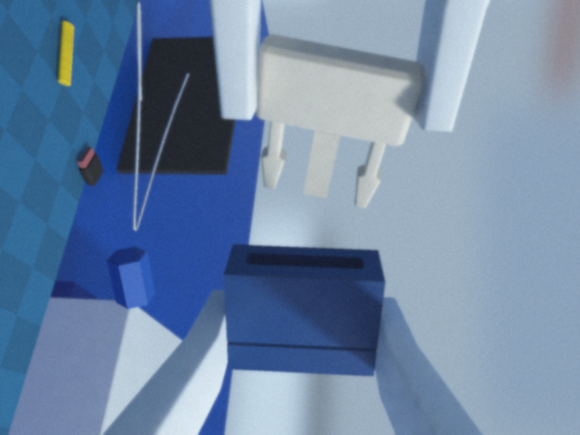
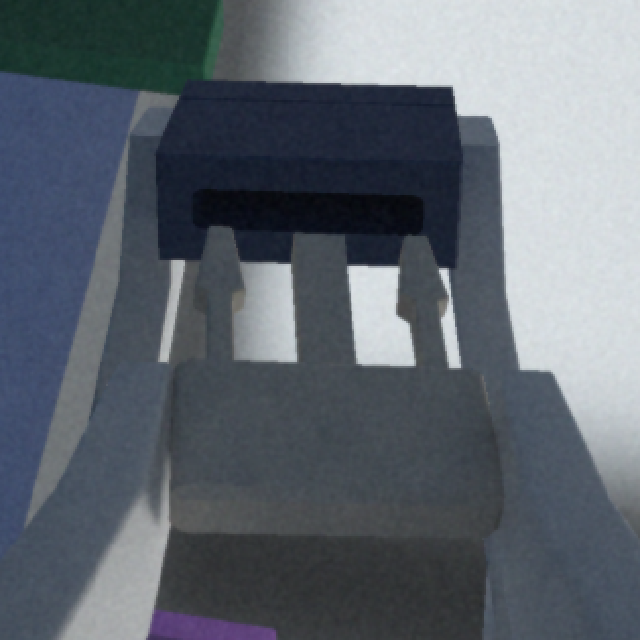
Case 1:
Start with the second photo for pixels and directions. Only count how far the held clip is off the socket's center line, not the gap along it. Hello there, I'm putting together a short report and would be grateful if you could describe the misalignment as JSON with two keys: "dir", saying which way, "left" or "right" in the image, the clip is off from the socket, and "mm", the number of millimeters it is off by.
{"dir": "right", "mm": 1.6}
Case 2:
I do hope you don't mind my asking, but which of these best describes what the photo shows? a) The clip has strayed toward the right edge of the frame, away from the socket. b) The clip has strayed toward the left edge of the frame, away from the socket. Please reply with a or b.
a
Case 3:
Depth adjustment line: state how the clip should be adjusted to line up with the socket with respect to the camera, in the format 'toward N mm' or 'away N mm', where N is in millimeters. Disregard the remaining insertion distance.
away 4.0 mm
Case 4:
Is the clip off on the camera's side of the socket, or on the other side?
the camera's side
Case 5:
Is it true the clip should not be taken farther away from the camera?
No
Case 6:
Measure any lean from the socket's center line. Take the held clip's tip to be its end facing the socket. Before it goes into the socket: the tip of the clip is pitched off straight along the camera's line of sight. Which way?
Toward the lens
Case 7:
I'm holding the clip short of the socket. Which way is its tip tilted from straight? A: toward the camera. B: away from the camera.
A
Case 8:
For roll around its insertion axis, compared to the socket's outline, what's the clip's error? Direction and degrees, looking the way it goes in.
Clockwise 6.2°
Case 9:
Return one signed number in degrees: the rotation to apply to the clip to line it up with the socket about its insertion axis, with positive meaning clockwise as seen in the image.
-6.2
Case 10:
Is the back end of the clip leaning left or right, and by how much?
Right, 8.2°
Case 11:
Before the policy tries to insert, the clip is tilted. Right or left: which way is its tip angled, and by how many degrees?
Left, 8.2 degrees
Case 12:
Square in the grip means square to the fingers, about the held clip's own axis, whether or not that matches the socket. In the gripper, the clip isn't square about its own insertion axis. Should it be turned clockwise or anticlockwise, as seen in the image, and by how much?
anticlockwise, 6.8°
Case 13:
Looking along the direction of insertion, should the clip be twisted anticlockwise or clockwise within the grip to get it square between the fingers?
anticlockwise
